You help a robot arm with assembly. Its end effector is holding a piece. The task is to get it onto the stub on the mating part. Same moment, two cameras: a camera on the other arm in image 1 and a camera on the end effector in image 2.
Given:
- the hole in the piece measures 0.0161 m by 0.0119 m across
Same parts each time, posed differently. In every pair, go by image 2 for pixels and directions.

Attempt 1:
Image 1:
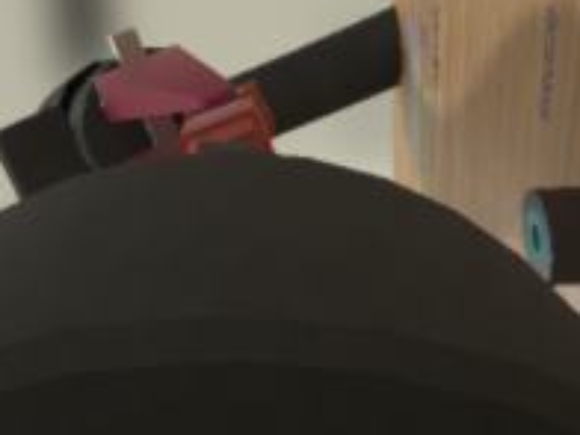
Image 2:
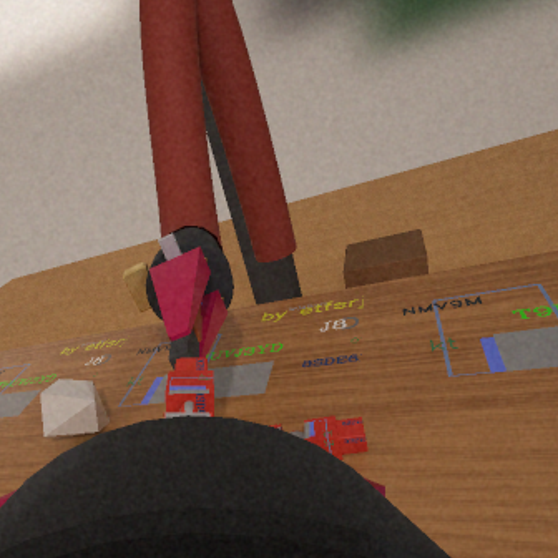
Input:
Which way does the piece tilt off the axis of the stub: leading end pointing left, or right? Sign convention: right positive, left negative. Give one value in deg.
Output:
0
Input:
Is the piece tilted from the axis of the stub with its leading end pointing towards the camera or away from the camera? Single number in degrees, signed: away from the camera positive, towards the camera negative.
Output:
-1
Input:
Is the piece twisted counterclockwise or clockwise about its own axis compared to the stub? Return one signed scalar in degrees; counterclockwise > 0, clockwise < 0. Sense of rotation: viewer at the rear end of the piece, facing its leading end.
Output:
-22
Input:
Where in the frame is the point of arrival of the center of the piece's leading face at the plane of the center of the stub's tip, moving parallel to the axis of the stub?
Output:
x=192, y=365

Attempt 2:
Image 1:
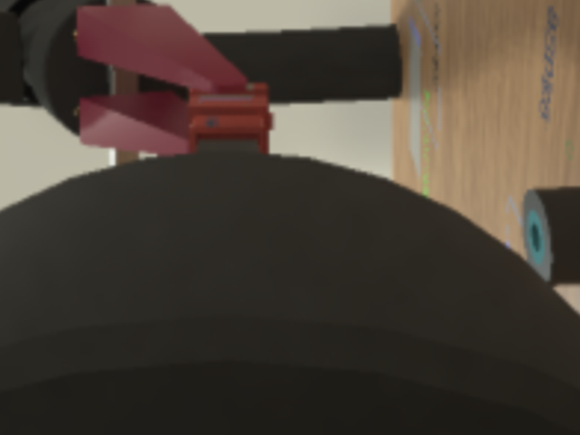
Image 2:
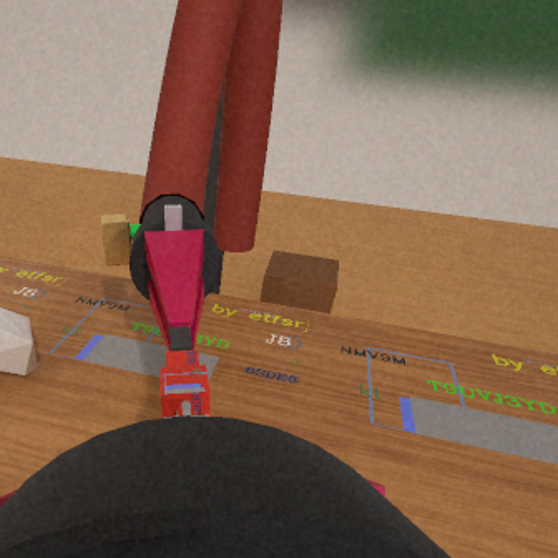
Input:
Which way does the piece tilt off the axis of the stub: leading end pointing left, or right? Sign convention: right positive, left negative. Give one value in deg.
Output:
0
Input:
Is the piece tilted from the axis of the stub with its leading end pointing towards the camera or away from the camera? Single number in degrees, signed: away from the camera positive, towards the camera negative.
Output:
0
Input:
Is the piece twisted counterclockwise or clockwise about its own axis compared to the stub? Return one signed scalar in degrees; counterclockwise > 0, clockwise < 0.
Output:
0
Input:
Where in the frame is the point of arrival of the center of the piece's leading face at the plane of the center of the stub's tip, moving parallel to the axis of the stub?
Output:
x=181, y=360

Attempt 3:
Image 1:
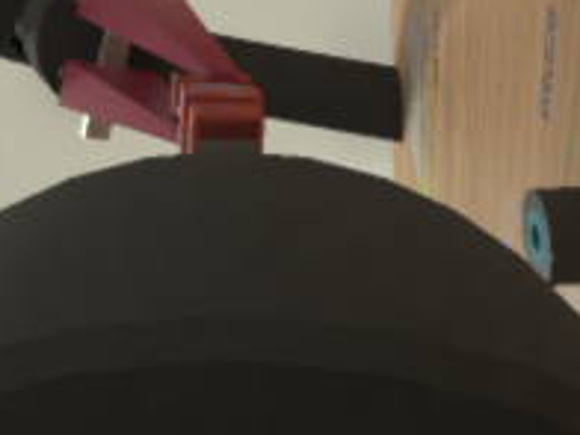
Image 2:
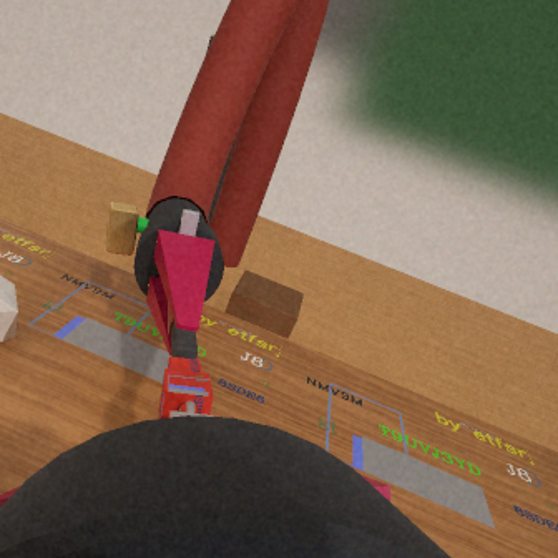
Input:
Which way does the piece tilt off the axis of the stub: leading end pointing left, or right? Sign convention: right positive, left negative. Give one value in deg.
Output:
-1
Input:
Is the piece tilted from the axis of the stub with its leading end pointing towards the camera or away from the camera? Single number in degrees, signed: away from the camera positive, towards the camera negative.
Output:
5
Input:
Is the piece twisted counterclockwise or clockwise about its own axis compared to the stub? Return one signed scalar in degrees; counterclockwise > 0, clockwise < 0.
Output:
3
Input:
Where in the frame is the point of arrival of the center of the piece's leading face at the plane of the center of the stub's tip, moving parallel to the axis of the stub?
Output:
x=181, y=362

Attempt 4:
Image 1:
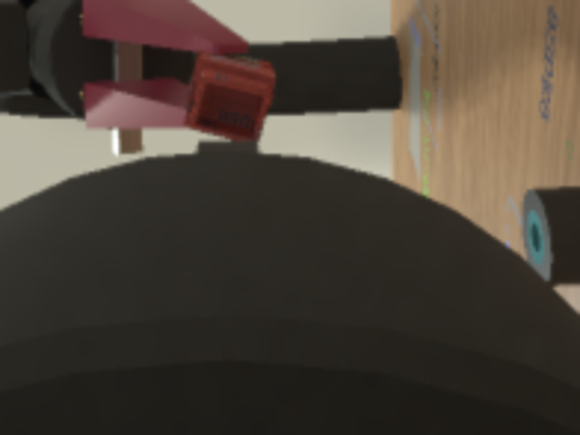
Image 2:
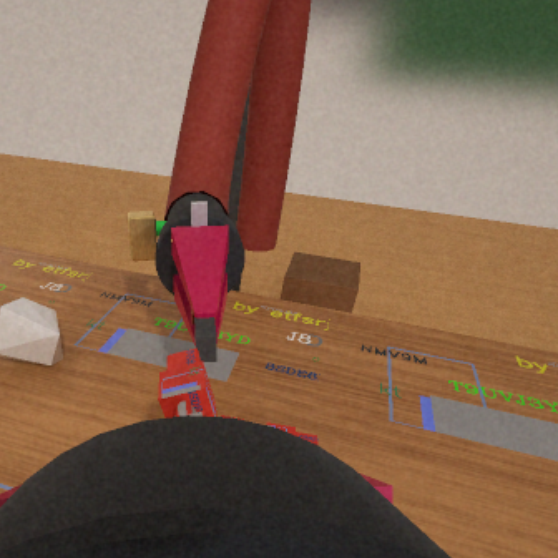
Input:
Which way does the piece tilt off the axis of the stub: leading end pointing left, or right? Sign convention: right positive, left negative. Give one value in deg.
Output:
-1
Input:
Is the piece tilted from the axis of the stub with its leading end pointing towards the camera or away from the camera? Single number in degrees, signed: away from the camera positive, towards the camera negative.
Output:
0
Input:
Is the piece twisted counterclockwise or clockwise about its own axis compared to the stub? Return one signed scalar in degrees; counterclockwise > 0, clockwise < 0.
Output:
14
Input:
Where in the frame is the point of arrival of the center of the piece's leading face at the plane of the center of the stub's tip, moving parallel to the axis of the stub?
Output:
x=187, y=351

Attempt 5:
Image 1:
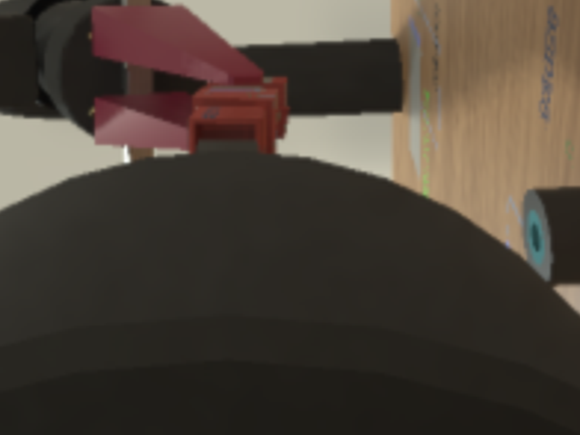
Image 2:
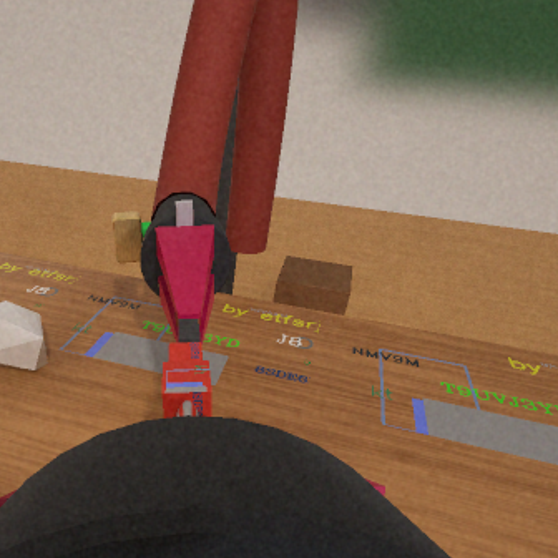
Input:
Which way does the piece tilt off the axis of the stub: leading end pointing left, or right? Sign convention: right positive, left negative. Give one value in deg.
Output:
0
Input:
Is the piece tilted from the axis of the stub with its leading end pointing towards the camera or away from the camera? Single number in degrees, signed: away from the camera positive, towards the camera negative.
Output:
-7
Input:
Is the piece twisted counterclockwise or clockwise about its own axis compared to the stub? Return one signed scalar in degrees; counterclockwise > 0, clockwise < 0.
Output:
0
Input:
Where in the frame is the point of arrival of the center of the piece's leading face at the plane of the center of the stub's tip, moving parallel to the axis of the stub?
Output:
x=185, y=350
